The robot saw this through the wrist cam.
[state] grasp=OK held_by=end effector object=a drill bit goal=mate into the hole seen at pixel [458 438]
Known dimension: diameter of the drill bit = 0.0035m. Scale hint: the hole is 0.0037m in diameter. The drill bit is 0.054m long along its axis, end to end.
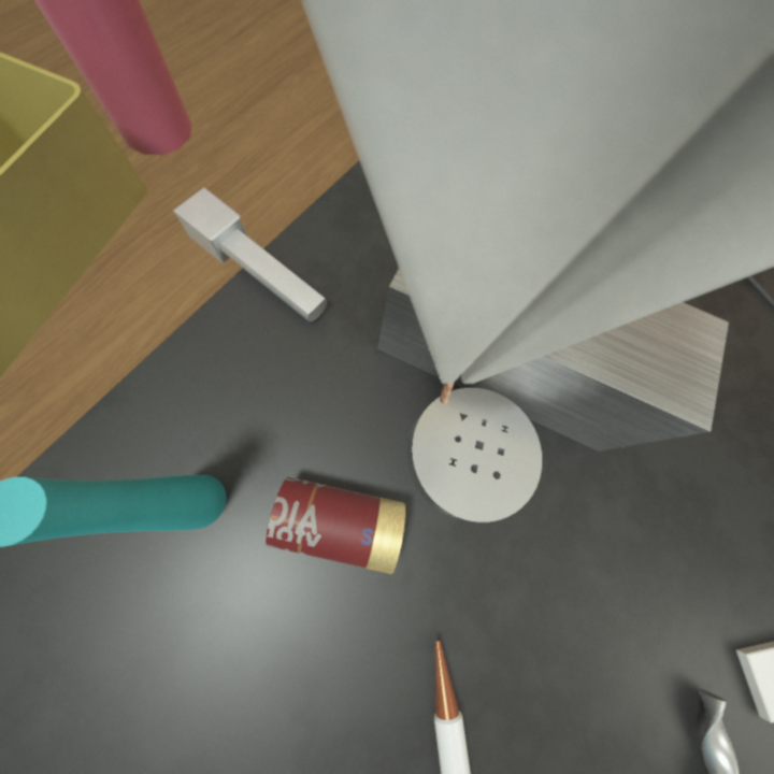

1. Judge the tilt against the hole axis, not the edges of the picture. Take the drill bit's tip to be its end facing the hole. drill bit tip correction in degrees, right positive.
-7
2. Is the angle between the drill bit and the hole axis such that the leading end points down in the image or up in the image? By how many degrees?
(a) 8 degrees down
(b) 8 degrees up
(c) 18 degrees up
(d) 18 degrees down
a
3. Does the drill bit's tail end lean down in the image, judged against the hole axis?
No
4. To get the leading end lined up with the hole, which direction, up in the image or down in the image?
Down
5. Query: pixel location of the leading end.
(443, 400)
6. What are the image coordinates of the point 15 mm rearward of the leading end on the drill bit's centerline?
(447, 385)
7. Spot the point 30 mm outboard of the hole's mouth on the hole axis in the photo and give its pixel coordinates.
(476, 429)
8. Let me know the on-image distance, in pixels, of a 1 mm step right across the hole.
1.8
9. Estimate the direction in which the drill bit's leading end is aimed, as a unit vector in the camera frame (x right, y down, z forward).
[0.05, 0.42, 0.90]
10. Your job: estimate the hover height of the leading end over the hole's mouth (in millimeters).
43.8 mm
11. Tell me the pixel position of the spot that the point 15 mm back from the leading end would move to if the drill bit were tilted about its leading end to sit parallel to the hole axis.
(453, 390)
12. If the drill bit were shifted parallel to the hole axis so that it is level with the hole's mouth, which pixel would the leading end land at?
(424, 420)
